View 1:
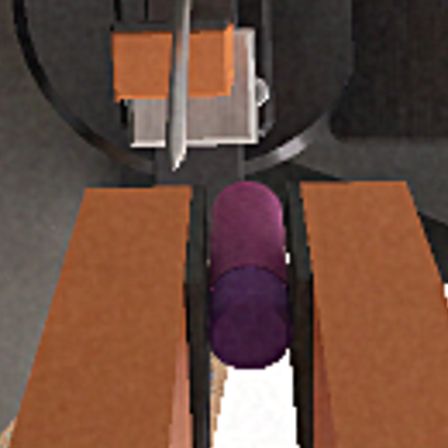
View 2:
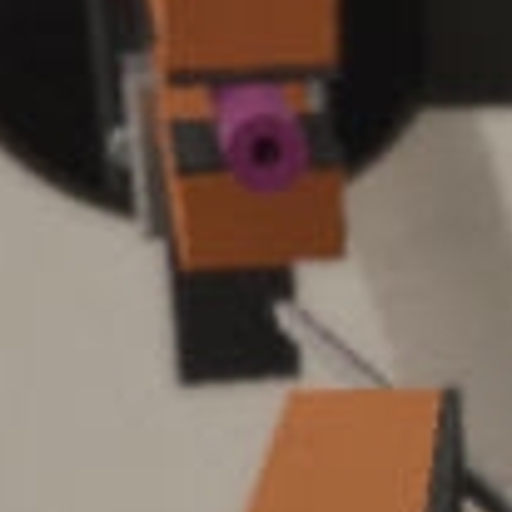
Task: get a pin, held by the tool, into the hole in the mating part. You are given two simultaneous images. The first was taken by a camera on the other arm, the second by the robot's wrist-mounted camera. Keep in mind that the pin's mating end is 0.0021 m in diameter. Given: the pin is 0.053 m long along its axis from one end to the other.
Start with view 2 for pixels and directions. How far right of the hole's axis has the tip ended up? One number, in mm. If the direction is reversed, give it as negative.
-0.9
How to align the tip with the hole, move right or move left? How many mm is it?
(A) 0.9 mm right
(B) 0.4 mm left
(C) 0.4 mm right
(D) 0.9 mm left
A
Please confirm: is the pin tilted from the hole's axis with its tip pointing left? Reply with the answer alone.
Yes
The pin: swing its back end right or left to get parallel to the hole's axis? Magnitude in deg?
Left, 12°
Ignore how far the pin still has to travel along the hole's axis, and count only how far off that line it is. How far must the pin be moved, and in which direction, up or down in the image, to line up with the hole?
7.0 mm up
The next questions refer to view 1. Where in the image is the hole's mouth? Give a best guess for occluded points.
x=246, y=214
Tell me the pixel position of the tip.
x=174, y=168
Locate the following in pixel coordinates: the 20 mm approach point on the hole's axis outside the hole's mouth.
x=244, y=146
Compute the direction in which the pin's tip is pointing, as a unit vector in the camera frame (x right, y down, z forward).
[0.04, 0.59, -0.81]
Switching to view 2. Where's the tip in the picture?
x=278, y=304
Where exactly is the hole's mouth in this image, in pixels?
x=267, y=154
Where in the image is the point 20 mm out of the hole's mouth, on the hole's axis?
x=291, y=217
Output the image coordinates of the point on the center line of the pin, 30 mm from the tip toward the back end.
x=433, y=442
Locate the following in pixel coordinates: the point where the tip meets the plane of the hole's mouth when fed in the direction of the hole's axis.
x=260, y=244
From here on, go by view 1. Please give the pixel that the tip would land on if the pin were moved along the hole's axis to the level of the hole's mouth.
x=166, y=227
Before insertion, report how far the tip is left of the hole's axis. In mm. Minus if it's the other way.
6.9
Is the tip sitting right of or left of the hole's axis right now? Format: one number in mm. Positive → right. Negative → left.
-6.9
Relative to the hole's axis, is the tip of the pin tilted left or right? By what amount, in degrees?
Right, 1°
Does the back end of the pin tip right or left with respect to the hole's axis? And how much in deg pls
Left, 1°
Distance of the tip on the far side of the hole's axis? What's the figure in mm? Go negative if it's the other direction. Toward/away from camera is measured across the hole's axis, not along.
1.6
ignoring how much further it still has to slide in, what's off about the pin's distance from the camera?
it's too far
